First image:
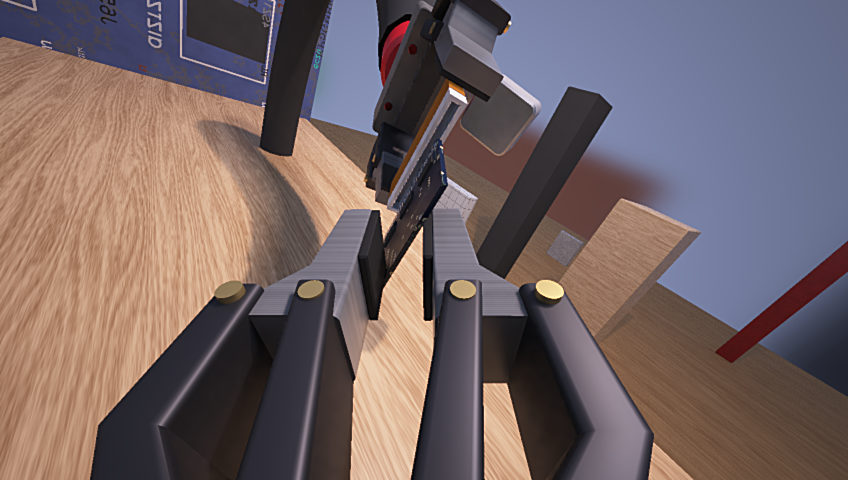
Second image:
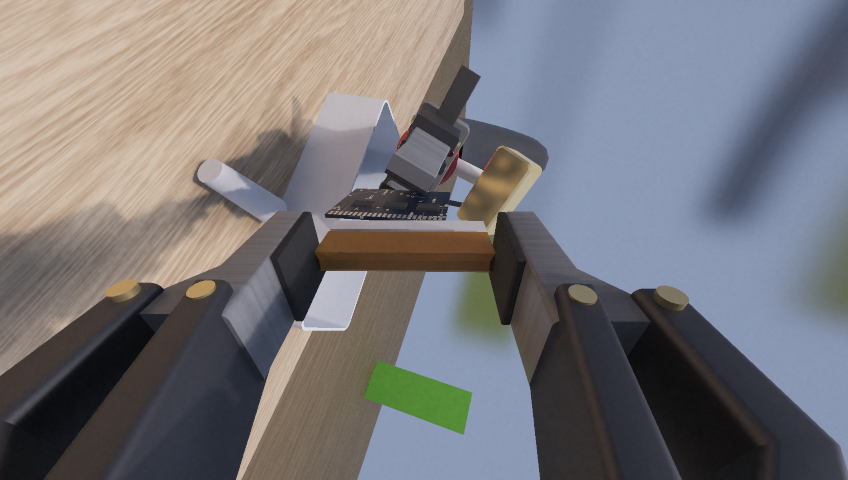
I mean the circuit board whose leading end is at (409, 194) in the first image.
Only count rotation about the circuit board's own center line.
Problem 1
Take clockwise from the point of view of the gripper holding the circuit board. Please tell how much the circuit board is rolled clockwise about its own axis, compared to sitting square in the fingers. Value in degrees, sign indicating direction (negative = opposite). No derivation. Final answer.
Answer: +29
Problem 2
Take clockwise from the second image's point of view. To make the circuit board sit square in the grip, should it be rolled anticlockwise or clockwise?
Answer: clockwise
